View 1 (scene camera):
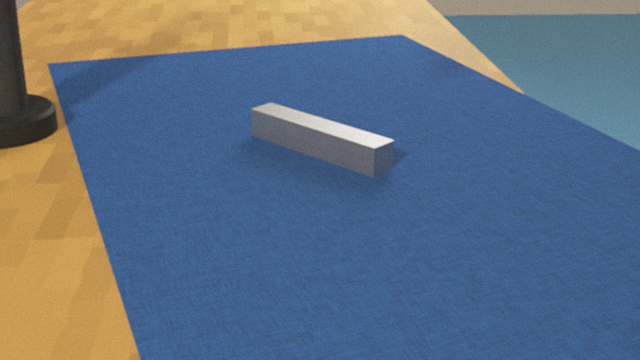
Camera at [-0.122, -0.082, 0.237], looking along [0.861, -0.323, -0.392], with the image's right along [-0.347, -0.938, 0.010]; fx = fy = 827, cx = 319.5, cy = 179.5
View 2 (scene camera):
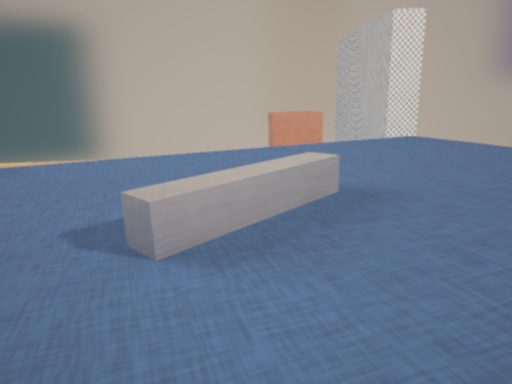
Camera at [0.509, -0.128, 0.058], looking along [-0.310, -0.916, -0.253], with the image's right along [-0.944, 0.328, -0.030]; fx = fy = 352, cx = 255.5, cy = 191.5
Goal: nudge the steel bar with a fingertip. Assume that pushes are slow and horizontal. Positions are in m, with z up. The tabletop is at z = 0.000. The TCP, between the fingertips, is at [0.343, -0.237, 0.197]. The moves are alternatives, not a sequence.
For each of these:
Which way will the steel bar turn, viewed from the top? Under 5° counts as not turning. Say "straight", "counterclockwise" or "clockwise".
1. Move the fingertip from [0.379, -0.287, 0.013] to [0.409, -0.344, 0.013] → counterclockwise
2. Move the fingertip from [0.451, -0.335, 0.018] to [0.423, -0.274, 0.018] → clockwise
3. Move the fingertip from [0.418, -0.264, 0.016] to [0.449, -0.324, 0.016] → counterclockwise
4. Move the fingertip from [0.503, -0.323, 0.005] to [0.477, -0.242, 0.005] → counterclockwise
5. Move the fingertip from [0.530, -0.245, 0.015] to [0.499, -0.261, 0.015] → straight
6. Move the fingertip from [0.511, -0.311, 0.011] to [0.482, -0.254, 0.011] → counterclockwise
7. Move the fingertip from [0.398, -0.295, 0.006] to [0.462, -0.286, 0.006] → straight
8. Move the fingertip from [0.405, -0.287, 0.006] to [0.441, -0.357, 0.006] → counterclockwise
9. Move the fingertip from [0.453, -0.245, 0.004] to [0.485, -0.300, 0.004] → clockwise
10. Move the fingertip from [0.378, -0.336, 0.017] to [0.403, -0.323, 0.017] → straight
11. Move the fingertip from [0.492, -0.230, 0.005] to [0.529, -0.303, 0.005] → clockwise
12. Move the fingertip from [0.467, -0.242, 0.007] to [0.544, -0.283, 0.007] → clockwise
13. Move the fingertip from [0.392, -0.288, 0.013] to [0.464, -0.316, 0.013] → counterclockwise
